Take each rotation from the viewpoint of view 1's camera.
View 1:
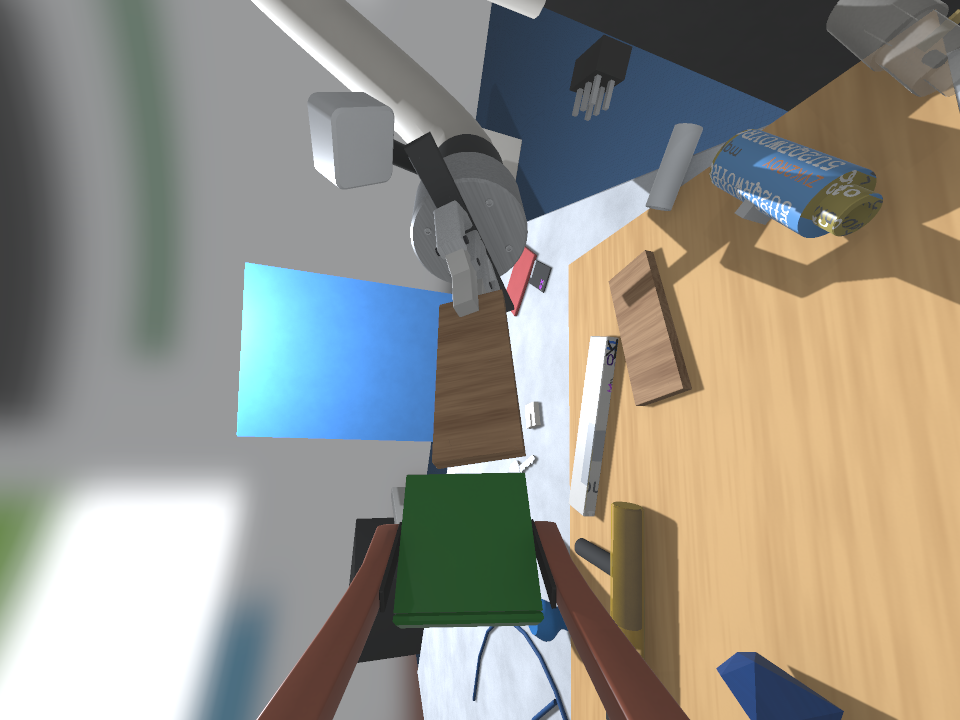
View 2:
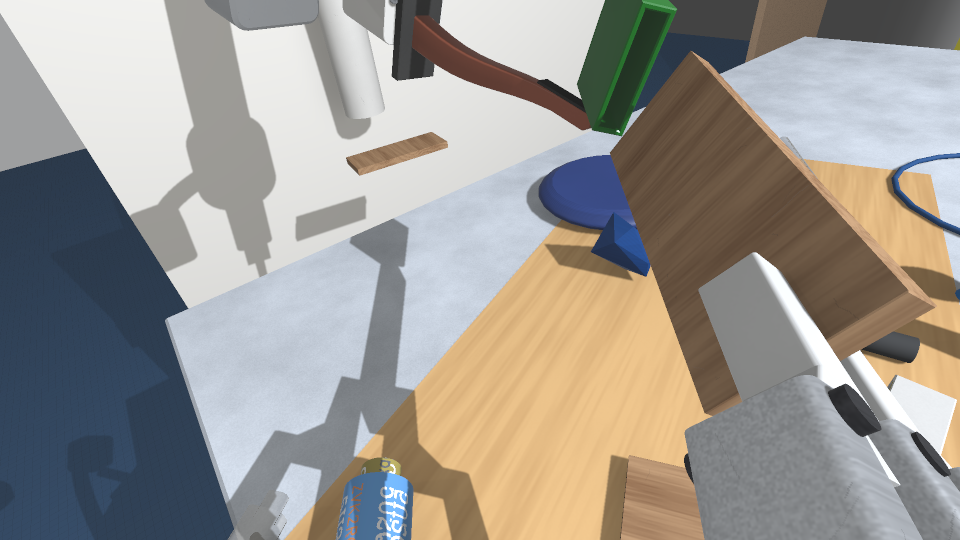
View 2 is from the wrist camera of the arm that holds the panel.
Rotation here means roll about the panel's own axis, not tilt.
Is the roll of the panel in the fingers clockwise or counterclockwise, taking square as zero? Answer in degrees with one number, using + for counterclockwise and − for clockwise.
-8

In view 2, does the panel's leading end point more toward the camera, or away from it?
Away
